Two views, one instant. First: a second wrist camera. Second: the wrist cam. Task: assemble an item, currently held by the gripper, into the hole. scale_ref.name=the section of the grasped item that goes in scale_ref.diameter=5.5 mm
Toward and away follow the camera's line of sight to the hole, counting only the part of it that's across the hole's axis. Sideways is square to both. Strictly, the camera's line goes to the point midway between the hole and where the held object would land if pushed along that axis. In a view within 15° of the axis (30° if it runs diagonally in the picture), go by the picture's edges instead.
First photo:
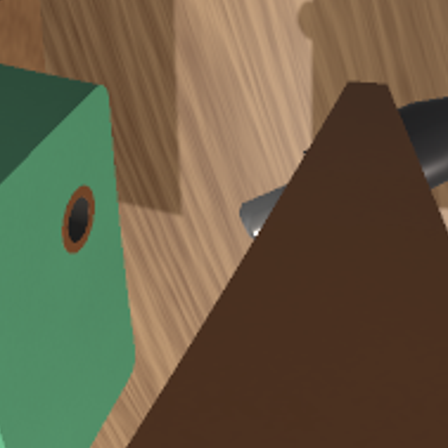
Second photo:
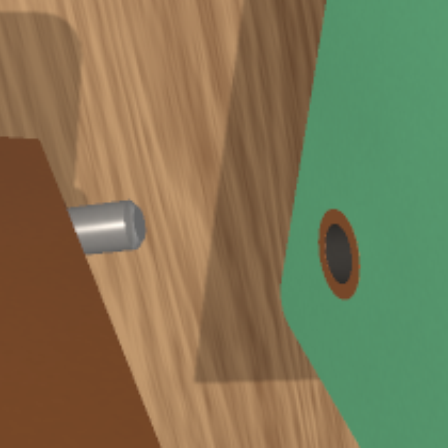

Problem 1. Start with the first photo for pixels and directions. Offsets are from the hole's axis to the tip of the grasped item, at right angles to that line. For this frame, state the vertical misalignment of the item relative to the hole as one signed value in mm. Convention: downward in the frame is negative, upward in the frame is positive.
+4.2 mm
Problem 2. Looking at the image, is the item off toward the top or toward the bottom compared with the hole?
It's off toward the top of the image.
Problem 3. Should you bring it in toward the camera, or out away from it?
In toward the camera
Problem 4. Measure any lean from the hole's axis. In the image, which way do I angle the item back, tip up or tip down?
Tip up
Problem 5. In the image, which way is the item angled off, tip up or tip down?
Tip down
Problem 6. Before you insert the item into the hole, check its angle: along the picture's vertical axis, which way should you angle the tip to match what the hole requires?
Up
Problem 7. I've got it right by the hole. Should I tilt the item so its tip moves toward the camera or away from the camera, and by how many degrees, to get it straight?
Tip away from the camera, 4°
